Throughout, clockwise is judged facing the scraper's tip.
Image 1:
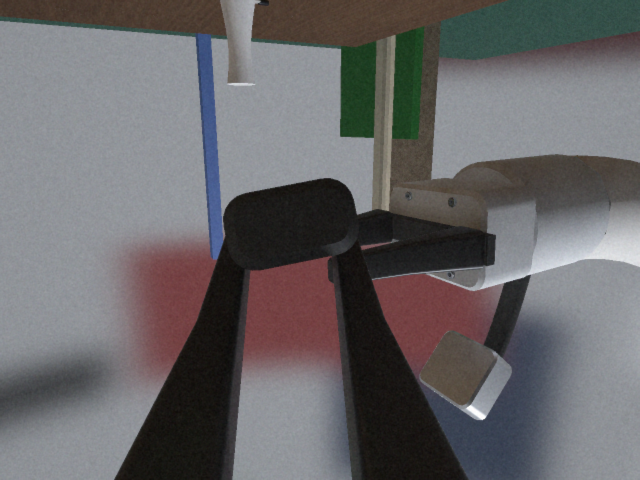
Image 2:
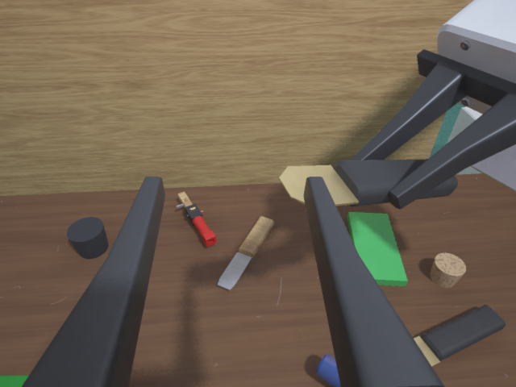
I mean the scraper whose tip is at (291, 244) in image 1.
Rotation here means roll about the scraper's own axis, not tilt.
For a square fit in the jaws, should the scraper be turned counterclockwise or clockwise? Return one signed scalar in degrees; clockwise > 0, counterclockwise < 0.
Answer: -11
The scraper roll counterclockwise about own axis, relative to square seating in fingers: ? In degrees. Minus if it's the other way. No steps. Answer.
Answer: -11
